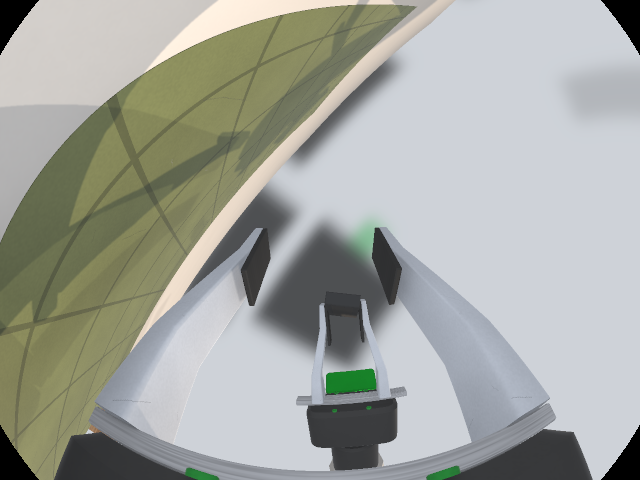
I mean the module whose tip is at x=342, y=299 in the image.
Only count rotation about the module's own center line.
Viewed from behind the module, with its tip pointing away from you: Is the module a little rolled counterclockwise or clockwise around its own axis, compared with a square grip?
Counterclockwise
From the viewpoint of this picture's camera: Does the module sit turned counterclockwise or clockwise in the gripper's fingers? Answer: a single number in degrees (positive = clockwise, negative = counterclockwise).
+12
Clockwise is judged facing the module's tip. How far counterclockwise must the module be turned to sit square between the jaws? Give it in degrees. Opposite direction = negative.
+12
